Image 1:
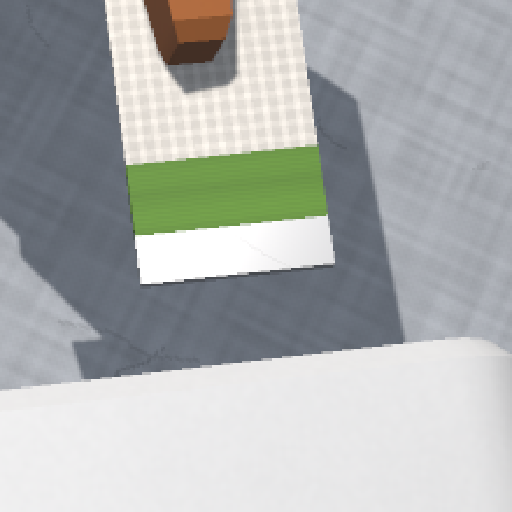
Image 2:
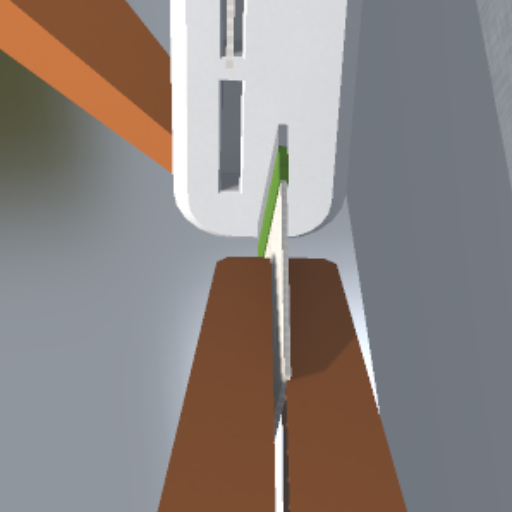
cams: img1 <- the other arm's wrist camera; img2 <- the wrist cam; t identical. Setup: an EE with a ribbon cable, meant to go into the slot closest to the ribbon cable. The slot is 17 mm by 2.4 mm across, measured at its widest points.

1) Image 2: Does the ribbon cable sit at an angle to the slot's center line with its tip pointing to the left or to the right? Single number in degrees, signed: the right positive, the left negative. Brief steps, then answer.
Tip at (272, 175)
30 mm back along its center line: (273, 364)
If it were straight, that would be at (274, 357)
The difference has a component of 0.6 px to the left
At about 9.88 px/mm, that's 0.6 / 9.88 = 0.1 mm
Its rear end leans asin(0.1 / 30) = 0° that way
=> 0
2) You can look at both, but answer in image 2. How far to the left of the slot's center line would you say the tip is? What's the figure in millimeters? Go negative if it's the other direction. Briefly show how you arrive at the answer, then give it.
Tip at (272, 175), slot at (231, 138)
Gap along the axis ≈ 9.4 mm
Pushed straight in, it lands at (271, 129)
Its miss has a component of 40.4 px to the right
Scale that way ≈ 8.08 px/mm
Offset = 40.4 / 8.08 = 5.0 mm
=> -5.0
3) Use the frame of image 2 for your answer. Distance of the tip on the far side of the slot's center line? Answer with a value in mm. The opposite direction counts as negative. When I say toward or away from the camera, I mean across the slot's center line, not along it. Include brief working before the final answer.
Image 2: tip at (272, 175), slot at (231, 138)
Image 1: tip at (237, 275), slot at (293, 371)
Let g be the gap along the axis, d the offset away from image 2's camera, and s the offset to the right in image 2
s ≈ 5.0 mm
In image 2 it looks 4.2 mm out along the axis: 0.59 g + 0.8 d - 0.02 s = 4.2
In image 1 it looks 8.4 mm out along the axis: 0.98 g - 0.06 d - 0.18 s = 8.4
Solving: g = 9.4 mm, d = -1.6 mm
=> -1.6
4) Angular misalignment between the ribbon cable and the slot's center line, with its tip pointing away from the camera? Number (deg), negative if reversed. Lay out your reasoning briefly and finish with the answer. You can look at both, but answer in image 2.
Tip at (272, 175)
30 mm back along its center line: (273, 364)
If it were straight, that would be at (274, 357)
The difference has a component of 7.1 px further from the camera
At about 6.92 px/mm, that's 7.1 / 6.92 = 1.0 mm
Its rear end leans asin(1.0 / 30) = 2° that way, so its tip points nearer to the camera
=> -2
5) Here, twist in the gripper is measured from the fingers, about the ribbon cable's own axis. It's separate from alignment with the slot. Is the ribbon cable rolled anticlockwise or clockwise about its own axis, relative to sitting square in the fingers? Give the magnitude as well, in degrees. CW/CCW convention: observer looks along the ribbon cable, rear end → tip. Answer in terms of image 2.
7 deg clockwise
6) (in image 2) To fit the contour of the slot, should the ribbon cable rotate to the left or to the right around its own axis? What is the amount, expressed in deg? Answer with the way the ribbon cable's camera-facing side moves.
7 deg left
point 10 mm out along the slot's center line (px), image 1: (271, 247)
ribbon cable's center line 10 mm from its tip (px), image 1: (221, 157)
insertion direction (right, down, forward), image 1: [0.14, 0.98, -0.16]
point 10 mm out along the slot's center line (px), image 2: (229, 188)
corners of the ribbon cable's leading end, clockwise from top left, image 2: (278, 123), (287, 124), (266, 224), (257, 223)
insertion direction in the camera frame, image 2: [0.01, -0.63, 0.78]
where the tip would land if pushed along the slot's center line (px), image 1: (256, 388)
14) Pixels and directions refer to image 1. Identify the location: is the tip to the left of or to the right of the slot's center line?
left
